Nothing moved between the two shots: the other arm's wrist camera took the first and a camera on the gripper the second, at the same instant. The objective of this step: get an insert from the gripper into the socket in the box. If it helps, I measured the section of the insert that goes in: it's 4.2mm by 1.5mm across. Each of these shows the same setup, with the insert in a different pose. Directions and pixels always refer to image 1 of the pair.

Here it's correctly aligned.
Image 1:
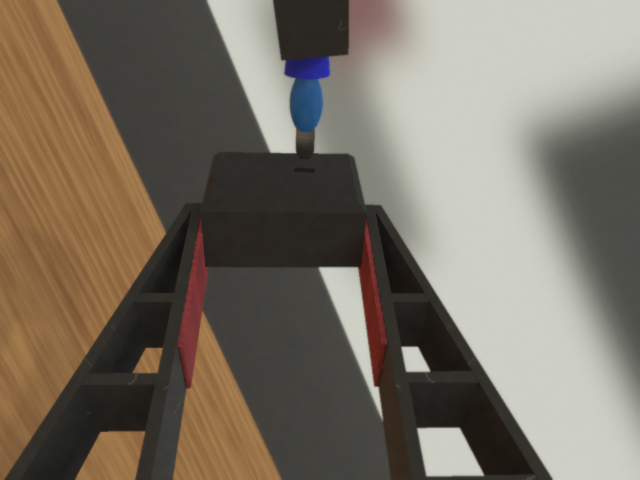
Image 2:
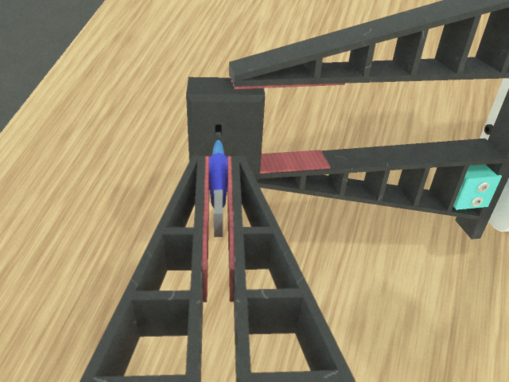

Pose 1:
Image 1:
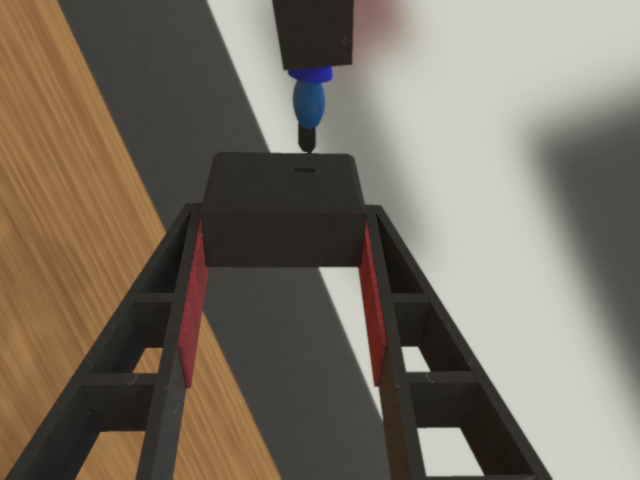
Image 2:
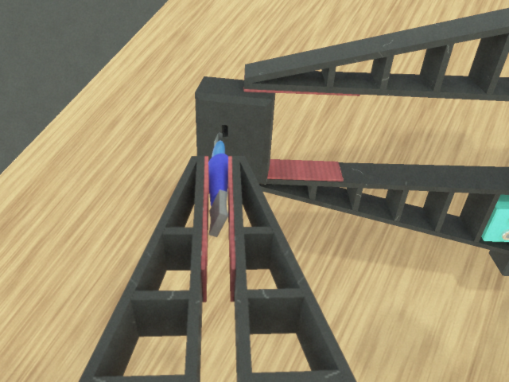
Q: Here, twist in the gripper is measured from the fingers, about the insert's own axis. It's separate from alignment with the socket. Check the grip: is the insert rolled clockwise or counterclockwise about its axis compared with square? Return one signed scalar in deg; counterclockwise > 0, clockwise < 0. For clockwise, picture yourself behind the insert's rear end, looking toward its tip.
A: -22
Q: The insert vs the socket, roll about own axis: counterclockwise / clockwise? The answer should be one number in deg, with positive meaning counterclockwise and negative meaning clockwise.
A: -22

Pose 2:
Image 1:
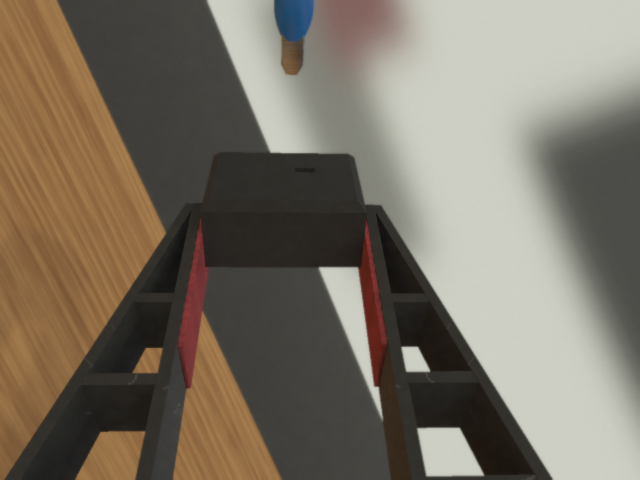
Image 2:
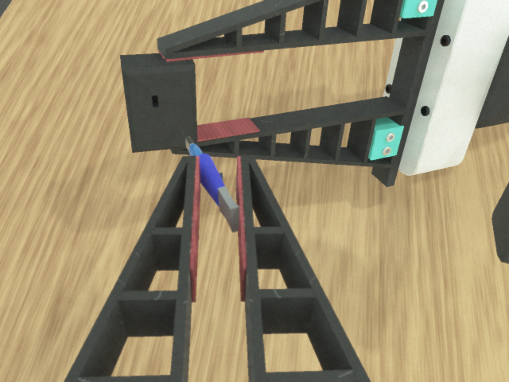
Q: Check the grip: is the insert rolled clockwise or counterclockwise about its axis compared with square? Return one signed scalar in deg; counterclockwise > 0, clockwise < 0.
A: 4
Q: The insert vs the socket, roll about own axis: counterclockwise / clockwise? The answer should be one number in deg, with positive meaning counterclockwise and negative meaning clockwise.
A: 4

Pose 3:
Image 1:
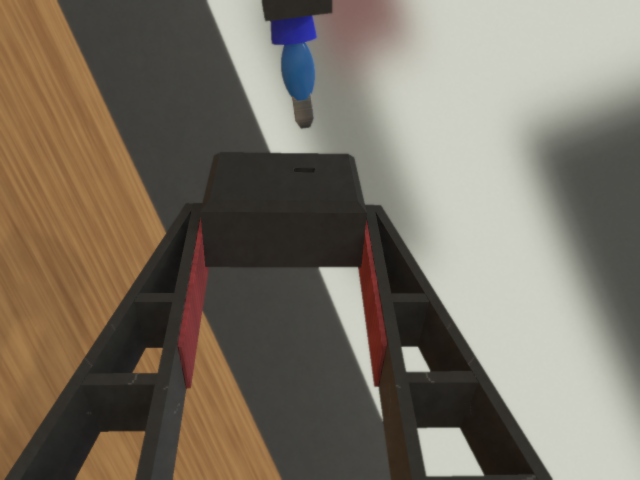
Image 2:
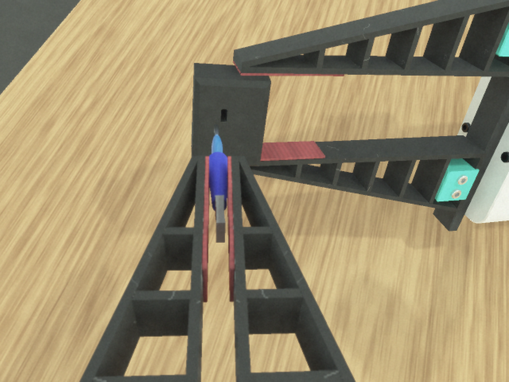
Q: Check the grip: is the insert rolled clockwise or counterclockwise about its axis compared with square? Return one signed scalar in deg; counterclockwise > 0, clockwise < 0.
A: 0
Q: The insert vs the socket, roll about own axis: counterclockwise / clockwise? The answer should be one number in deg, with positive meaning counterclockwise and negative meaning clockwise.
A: 4

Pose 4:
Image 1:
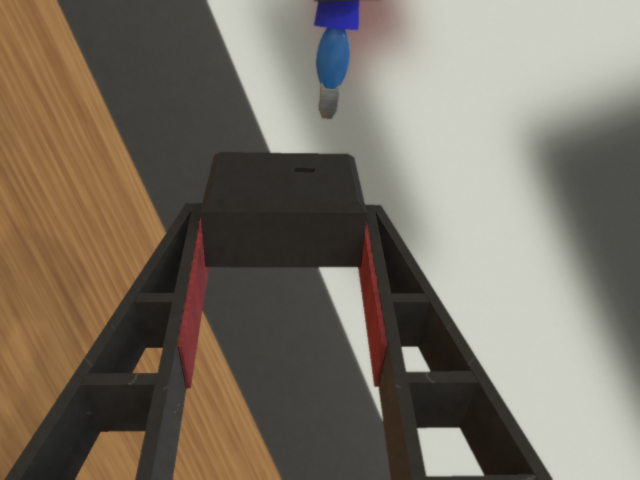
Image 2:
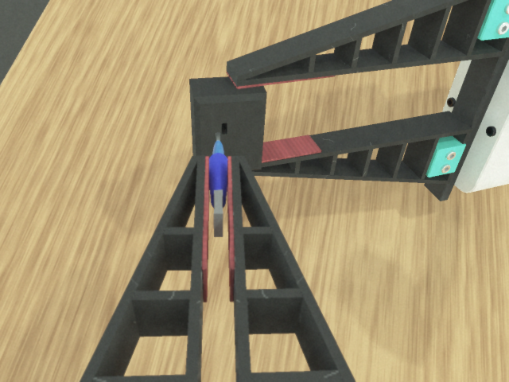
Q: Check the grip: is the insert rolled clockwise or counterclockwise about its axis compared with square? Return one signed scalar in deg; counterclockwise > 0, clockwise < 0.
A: 0
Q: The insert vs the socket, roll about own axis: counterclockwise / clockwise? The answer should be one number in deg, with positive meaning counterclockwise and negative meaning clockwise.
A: 0
